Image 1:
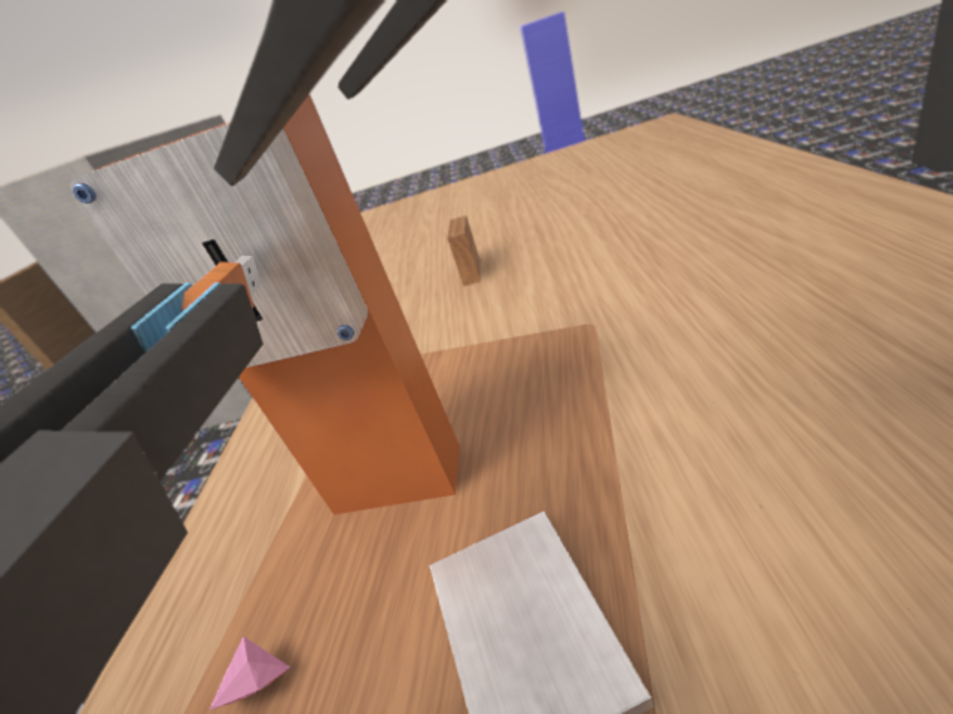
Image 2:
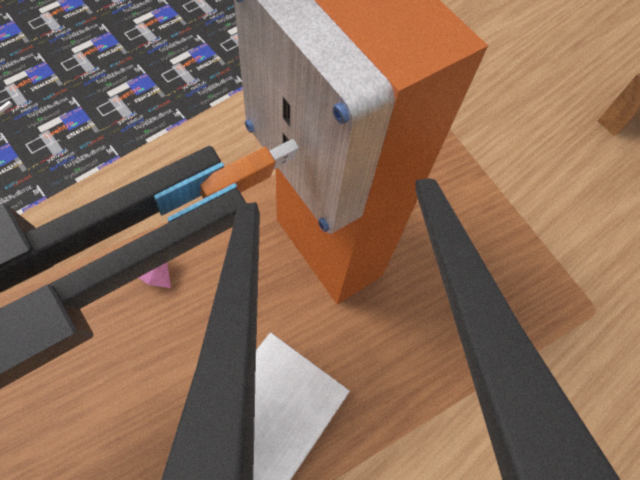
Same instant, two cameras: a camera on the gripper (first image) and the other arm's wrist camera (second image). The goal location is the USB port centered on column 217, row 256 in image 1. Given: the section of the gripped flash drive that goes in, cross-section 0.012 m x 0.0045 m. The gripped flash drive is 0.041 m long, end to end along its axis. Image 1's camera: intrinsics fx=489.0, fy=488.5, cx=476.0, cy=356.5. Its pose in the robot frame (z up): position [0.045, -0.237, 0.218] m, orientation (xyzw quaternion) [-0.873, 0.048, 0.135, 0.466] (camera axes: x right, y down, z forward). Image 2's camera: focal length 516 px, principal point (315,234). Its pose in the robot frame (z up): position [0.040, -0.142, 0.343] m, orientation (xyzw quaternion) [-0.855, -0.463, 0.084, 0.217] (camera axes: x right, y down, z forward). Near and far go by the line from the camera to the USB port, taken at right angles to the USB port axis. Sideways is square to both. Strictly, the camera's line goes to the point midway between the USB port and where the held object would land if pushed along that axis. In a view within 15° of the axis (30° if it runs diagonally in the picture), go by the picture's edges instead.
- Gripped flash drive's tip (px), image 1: (251,270)
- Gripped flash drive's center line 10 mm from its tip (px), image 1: (240,282)
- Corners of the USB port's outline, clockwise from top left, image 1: (202,243), (214,239), (232,270), (221,273)
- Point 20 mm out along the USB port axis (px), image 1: (190,279)
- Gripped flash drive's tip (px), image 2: (293,148)
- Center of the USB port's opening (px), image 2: (286,111)
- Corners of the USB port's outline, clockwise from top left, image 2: (283,96), (290,105), (289,126), (283,117)
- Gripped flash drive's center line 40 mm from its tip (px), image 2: (206,193)
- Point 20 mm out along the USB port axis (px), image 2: (243,132)
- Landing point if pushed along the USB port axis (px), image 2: (302,144)
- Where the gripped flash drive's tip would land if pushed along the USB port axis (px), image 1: (256,266)
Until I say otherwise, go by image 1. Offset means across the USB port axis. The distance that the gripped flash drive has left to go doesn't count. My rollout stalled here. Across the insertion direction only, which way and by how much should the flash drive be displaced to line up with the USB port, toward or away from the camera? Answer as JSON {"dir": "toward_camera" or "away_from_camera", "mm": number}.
{"dir": "away_from_camera", "mm": 9}
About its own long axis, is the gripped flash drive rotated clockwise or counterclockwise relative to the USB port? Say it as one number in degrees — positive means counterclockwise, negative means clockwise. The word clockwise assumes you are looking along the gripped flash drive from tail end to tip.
-15
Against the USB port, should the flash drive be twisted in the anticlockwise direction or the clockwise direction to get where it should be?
anticlockwise
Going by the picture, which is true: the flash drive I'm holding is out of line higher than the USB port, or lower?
lower
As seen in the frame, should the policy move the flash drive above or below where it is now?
Above
